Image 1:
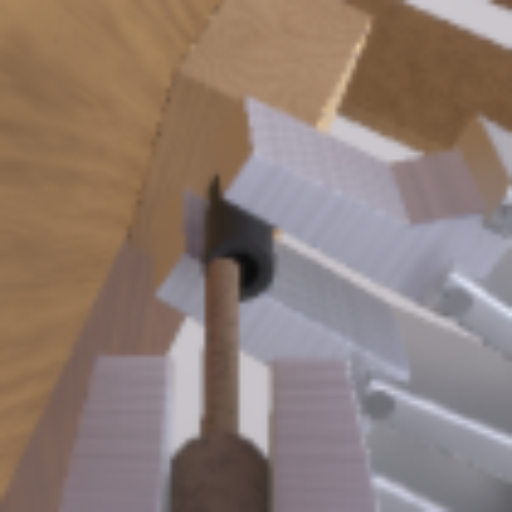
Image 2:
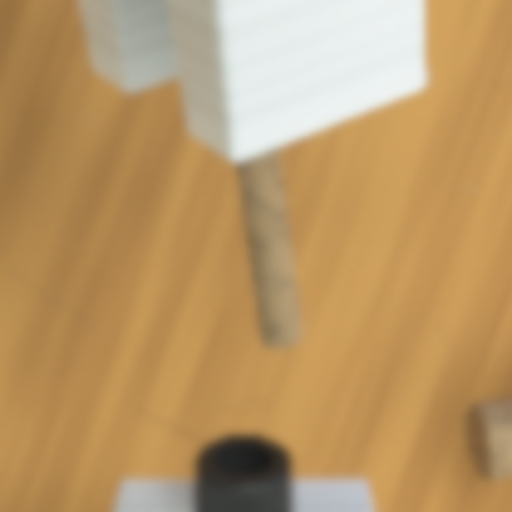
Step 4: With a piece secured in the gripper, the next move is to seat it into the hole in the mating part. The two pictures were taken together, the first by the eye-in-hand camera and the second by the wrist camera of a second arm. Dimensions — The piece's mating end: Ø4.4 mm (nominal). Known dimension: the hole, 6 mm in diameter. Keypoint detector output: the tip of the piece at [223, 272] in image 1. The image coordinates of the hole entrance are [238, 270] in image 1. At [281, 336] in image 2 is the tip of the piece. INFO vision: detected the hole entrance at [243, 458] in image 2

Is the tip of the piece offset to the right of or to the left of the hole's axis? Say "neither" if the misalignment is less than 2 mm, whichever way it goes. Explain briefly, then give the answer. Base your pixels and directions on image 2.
Tip at [281, 336], hole at [243, 458]
Gap along the axis ≈ 11.4 mm
Pushed straight in, it lands at [280, 431]
Its miss has a component of 36.7 px right
Scale that way ≈ 9.7 px/mm
Offset = 36.7 / 9.7 = 3.8 mm
Final answer: right
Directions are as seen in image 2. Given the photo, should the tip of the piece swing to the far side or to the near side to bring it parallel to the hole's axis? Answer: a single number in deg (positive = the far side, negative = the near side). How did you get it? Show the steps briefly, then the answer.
If it were straight, the piece would be seen about 60° from end-on
It's seen about 55° from end-on
Its rear end leans 60 - 55 = 5° to the near side, so its tip points to the far side
Final answer: -5
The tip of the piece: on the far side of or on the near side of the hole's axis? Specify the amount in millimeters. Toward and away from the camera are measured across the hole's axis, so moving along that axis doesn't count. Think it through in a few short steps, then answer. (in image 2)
Image 2: tip at [281, 336], hole at [243, 458]
Image 1: tip at [223, 272], hole at [238, 270]
Let g be the gap along the axis, d the offset away from image 2's camera, and s the offset to the right in image 2
s ≈ 3.8 mm
In image 2 it looks 12.2 mm out along the axis: 0.82 g + 0.57 d - 0.01 s = 12.2
In image 1 it looks -2.0 mm across the axis (right is positive): -0.84 d + 0.55 s = -2.0
Solving: g = 11.5 mm, d = 4.9 mm
Final answer: 4.9 mm to the far side
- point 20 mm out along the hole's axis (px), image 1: [238, 348]
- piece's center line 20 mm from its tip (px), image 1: [221, 377]
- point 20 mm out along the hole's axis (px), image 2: [243, 284]
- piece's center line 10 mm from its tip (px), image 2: [270, 253]
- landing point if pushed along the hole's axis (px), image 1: [224, 231]
